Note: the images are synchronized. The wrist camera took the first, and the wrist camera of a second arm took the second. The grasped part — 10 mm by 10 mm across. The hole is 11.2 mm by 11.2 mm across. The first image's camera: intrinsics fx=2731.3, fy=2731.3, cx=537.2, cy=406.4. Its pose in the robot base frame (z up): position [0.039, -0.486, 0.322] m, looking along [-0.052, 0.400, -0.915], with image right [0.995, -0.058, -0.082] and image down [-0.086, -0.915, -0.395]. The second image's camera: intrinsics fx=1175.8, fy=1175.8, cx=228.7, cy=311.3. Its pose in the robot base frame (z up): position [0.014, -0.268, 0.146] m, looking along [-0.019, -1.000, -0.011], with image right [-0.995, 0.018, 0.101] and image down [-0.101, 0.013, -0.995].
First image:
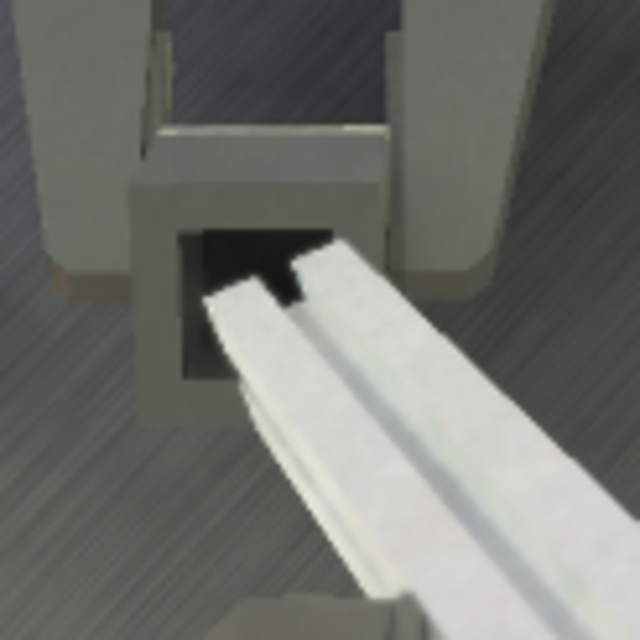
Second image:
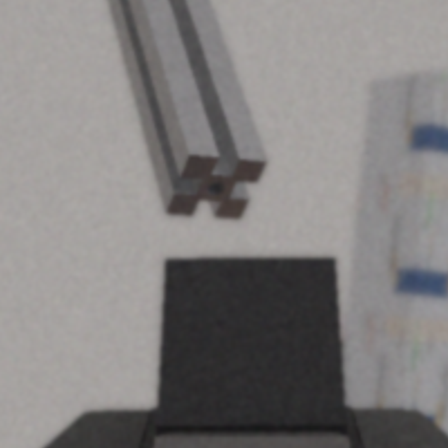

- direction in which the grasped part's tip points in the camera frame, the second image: [0.23, 0.77, -0.60]
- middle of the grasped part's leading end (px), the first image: [300, 336]
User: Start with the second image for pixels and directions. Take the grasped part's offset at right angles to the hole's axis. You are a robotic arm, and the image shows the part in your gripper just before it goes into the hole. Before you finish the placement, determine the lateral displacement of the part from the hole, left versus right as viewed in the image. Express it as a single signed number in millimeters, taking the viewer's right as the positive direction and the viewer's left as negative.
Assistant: -4.0 mm
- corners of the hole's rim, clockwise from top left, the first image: [177, 230], [333, 229], [336, 379], [183, 380]
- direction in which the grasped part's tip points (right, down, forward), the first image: [-0.27, -0.25, 0.93]
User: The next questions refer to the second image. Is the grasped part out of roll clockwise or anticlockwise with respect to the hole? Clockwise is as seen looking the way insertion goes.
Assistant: anticlockwise
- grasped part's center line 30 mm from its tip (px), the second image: [167, 31]
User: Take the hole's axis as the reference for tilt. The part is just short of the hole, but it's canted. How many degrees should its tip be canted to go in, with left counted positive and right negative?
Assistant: +14°
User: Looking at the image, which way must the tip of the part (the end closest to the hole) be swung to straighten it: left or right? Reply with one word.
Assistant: left
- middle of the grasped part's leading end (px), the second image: [216, 188]
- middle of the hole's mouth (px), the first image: [257, 305]
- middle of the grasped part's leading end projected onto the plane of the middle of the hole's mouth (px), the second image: [214, 299]
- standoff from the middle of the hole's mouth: 17.0 mm
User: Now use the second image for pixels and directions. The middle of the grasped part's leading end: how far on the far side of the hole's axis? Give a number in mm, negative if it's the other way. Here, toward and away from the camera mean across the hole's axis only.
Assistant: -1.8
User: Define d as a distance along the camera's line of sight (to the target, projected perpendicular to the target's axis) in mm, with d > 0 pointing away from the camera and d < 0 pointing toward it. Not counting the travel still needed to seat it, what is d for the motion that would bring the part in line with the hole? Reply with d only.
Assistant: 1.8
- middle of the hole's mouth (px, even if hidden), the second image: [250, 310]
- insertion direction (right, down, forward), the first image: [-0.03, -0.27, 0.96]
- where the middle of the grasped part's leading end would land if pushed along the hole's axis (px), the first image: [312, 280]
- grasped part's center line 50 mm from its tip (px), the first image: [486, 562]
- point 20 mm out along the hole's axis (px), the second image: [249, 181]
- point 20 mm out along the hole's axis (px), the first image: [238, 375]
